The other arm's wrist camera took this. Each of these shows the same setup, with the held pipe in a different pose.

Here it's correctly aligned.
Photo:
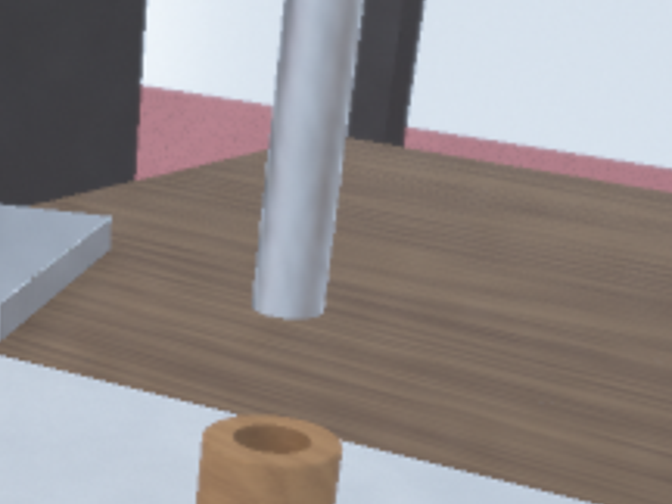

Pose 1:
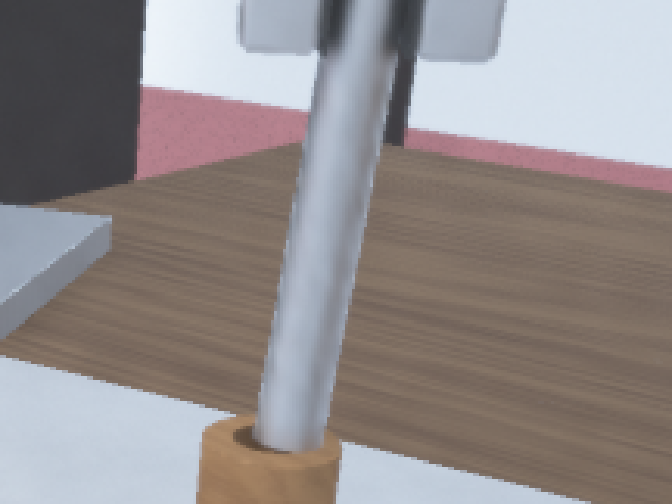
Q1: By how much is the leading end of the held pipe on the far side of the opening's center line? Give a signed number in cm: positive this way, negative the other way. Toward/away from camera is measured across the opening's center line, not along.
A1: -0.10

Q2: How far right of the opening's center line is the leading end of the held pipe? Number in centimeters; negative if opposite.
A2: 0.26

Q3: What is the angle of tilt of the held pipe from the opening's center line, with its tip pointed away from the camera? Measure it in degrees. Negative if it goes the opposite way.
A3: -2

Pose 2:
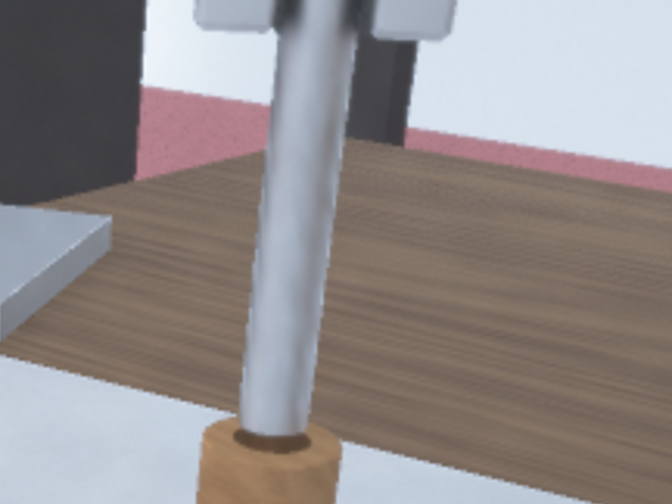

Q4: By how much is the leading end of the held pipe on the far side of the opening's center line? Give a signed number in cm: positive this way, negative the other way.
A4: -0.08

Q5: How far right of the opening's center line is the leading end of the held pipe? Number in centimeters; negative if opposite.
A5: -0.03

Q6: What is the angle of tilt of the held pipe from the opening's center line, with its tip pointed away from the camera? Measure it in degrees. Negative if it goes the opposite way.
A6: 0

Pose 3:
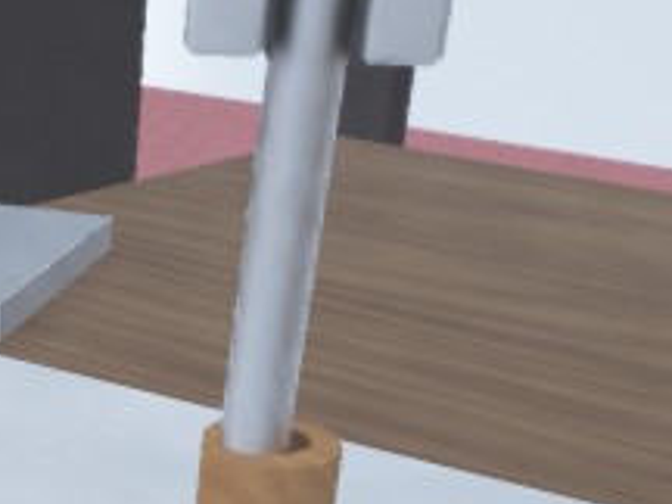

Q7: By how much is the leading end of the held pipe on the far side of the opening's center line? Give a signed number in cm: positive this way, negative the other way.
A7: -0.33

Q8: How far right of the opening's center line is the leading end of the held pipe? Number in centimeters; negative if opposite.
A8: -0.31

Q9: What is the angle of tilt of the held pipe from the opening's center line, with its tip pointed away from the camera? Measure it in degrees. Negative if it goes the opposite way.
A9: 1

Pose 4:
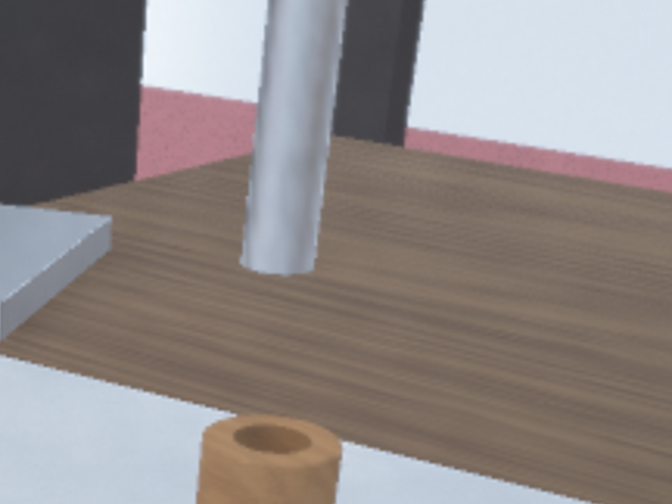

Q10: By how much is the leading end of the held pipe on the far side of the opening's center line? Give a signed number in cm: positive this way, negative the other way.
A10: 0.06

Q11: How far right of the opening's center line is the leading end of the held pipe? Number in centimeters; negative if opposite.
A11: -0.25

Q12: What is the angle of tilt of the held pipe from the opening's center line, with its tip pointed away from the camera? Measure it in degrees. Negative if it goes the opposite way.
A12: 0

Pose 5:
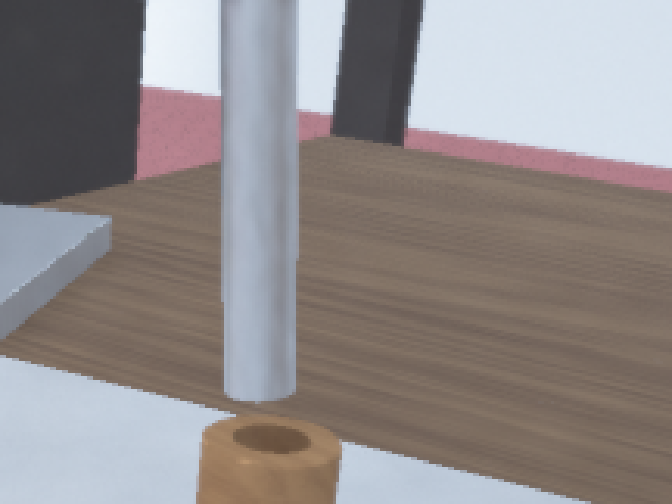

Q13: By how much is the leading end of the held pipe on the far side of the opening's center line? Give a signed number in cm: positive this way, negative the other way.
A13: -0.28

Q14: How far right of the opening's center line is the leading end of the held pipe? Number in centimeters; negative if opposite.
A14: -0.30

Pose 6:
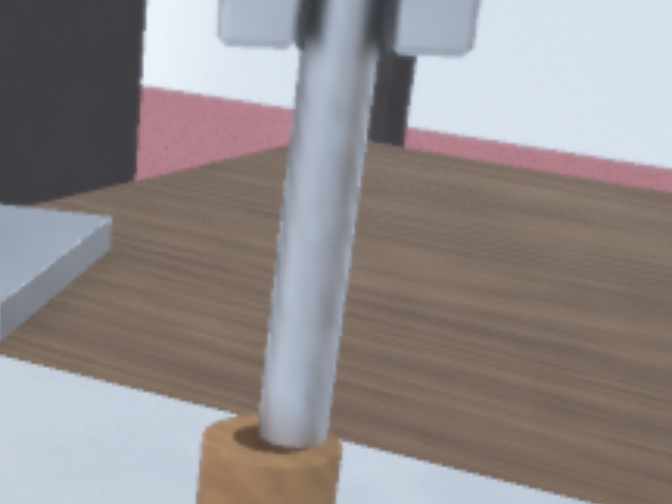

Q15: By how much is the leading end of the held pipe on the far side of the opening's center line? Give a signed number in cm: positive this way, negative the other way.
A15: 0.08

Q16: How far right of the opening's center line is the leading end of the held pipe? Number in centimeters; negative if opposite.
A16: 0.32

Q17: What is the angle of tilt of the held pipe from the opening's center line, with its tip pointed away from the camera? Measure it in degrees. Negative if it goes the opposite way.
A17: 0

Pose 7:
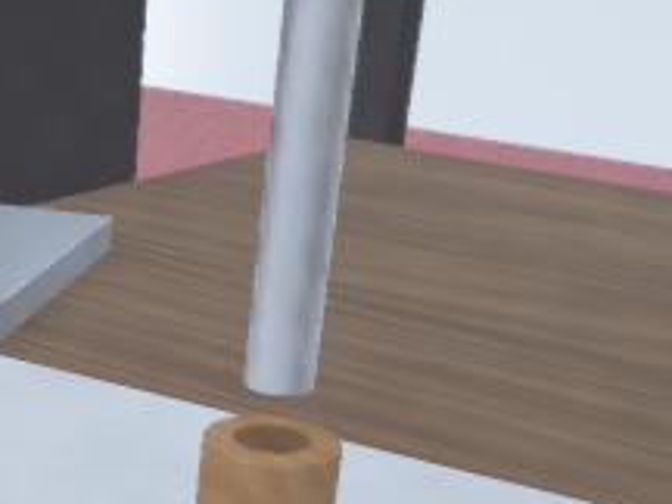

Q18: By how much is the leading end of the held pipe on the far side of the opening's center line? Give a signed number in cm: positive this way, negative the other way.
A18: 0.00

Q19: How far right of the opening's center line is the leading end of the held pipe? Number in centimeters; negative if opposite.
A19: 0.00

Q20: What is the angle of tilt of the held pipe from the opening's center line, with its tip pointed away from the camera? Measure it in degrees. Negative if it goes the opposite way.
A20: 0
